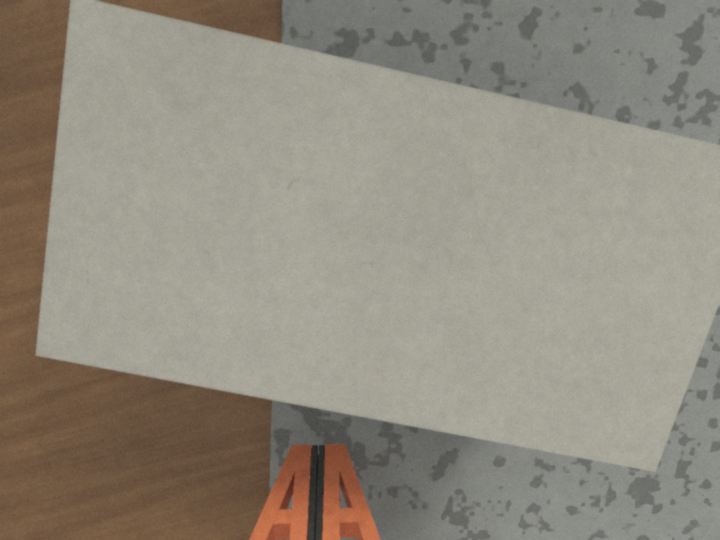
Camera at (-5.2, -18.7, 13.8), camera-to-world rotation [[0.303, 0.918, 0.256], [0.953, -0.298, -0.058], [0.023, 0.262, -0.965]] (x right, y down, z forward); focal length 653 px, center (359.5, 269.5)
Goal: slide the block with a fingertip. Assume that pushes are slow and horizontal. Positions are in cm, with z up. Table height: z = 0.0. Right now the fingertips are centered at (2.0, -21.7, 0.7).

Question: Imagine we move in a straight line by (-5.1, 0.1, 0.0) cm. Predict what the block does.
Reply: It slides, and turns clockwise by about 15° (seen from above).
